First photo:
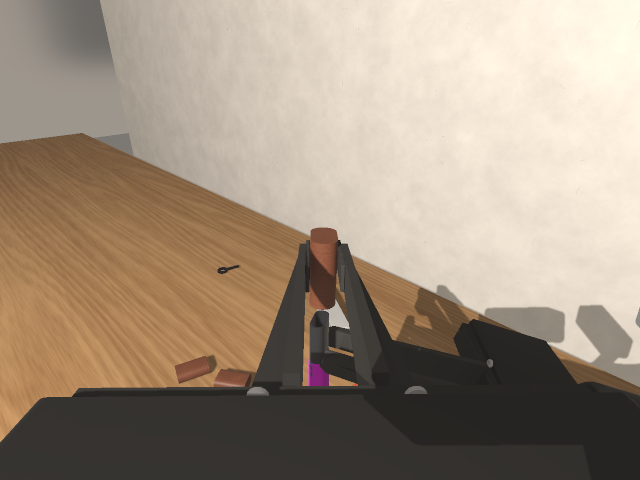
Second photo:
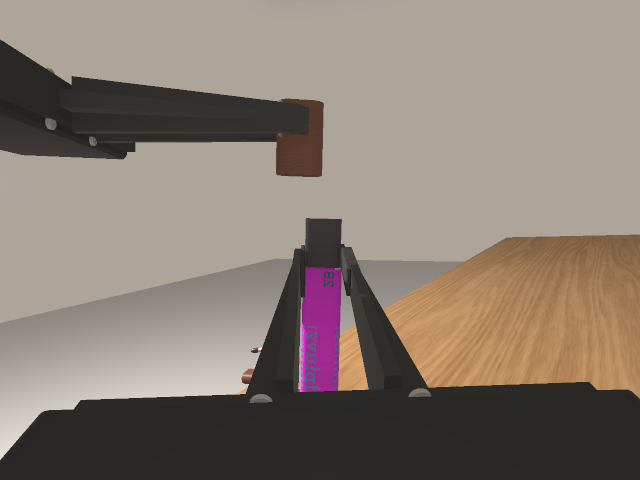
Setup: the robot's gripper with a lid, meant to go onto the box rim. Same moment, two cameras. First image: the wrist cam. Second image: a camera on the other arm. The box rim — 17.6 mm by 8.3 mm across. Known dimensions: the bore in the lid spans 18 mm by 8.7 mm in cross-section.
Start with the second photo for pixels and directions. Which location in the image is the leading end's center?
(299,175)
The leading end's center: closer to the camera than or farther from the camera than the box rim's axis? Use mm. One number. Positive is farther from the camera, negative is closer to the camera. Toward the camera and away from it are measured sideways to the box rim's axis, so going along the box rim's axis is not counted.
-2.0
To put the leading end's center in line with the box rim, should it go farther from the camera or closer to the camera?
farther
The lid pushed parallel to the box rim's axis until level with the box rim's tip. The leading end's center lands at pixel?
(298,218)
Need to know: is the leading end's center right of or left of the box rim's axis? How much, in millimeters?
12.4 mm left
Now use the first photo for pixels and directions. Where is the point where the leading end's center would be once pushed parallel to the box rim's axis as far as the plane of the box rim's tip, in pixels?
(321,332)
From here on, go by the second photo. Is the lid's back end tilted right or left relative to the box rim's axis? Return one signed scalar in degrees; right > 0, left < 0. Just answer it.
0
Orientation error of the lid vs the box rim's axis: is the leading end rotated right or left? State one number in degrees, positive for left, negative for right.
0
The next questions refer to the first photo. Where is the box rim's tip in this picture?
(319,318)
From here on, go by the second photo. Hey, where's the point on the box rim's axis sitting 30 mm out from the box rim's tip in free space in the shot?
(325,156)
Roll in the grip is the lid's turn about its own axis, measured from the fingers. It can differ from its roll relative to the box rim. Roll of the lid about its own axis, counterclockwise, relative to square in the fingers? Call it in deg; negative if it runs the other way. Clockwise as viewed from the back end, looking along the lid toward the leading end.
0
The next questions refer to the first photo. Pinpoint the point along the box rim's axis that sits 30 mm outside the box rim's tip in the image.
(320,269)
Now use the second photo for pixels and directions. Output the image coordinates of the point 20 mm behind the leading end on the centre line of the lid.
(299,132)
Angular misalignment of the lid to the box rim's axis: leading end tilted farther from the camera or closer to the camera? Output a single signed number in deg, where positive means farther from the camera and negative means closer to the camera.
+1
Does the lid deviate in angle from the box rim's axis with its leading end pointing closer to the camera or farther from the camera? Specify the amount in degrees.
1° farther
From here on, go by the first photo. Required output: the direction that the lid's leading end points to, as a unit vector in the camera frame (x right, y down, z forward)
[-0.02, 0.93, 0.36]
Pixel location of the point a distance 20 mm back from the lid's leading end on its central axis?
(323,261)
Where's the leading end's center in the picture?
(322,298)
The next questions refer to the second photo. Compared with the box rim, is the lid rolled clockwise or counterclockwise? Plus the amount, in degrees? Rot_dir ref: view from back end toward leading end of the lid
15° counterclockwise
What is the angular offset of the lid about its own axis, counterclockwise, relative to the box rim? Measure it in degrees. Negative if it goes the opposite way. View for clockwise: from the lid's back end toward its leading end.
+15
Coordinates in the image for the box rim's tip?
(323,218)
